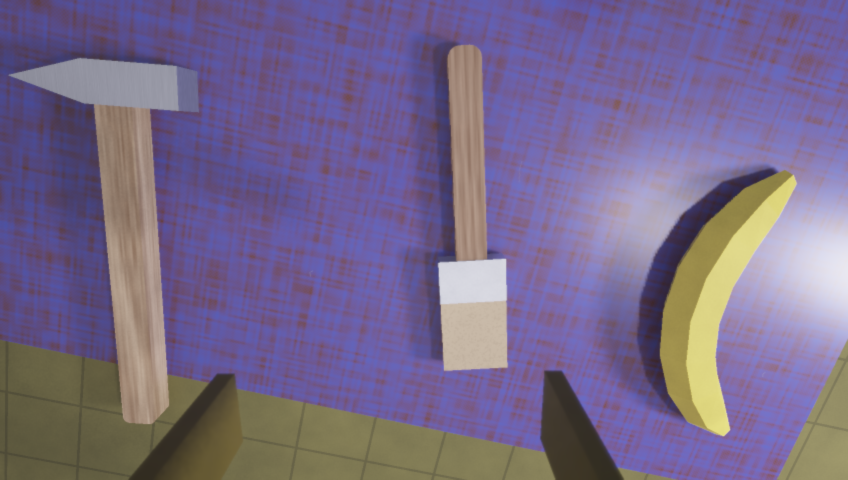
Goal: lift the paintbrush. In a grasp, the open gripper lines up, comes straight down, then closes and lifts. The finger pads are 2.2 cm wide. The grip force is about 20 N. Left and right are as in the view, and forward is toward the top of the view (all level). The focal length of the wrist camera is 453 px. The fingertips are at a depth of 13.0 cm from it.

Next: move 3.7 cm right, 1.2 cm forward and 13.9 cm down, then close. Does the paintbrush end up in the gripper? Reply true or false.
false

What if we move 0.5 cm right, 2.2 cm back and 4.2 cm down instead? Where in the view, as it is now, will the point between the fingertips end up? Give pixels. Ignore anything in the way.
[413, 390]

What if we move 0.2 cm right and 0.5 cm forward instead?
[396, 389]

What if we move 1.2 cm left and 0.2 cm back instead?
[349, 411]

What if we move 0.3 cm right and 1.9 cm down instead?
[404, 370]
